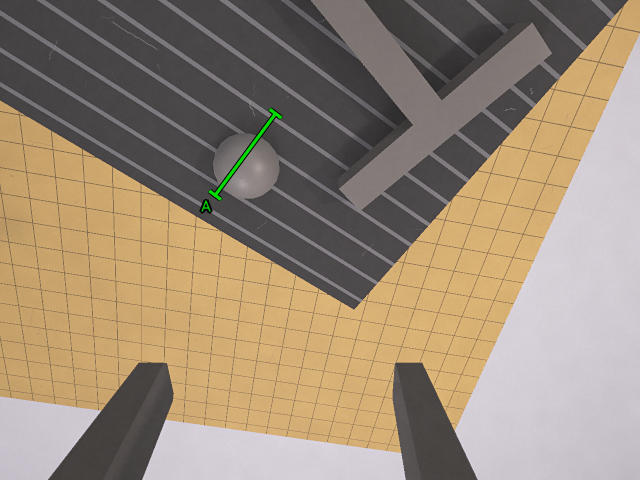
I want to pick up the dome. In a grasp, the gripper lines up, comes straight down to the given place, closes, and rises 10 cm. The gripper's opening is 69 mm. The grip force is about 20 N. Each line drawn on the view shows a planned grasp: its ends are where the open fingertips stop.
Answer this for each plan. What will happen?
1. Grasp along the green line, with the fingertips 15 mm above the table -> It slips out of the fingers as they lift.
